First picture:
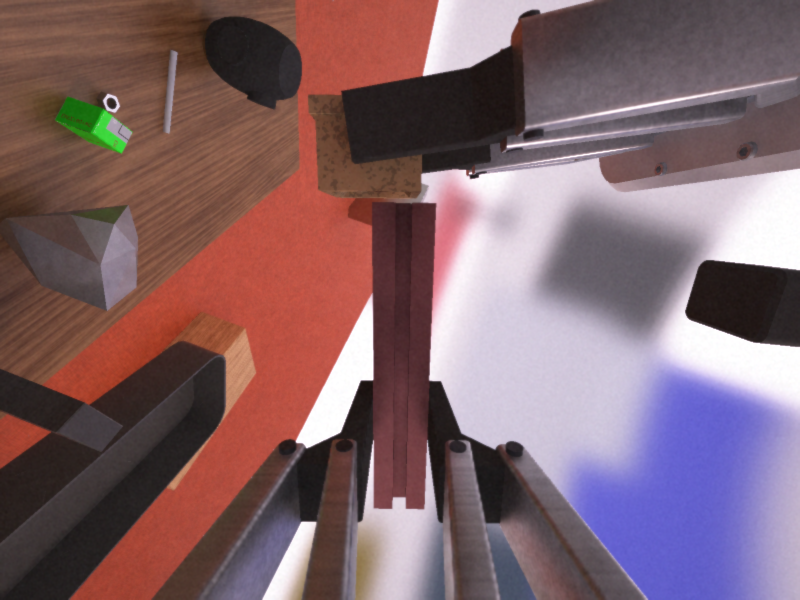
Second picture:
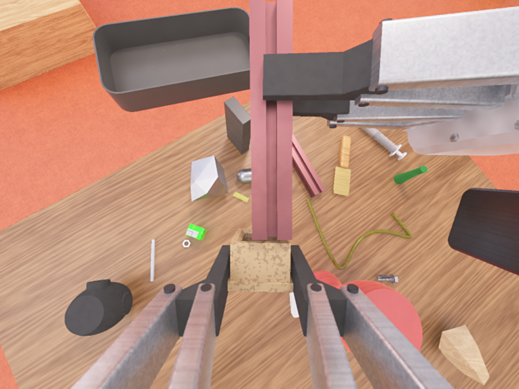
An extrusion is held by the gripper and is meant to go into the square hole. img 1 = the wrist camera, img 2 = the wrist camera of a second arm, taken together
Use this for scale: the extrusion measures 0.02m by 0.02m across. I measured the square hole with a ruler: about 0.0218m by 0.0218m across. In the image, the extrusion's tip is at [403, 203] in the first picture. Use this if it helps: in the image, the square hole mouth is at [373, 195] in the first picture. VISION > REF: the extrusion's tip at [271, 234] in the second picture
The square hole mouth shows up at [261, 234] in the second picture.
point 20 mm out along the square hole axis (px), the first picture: [374, 251]
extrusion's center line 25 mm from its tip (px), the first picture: [402, 276]
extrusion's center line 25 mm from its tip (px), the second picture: [271, 188]
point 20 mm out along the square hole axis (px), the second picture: [261, 201]
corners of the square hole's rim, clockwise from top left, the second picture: [244, 230], [278, 230], [280, 240], [240, 239]
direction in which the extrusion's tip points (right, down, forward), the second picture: [0.01, 1.00, 0.08]
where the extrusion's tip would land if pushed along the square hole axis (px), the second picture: [271, 240]
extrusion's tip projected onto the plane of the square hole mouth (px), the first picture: [403, 193]
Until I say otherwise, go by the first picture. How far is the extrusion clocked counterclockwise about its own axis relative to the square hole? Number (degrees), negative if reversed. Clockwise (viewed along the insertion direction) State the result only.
0
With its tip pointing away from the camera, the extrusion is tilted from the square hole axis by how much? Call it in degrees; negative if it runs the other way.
-1
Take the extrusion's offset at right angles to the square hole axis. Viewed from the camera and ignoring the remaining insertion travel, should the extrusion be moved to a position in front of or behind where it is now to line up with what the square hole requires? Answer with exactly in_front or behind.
behind
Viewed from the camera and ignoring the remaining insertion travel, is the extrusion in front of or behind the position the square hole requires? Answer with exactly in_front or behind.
in_front
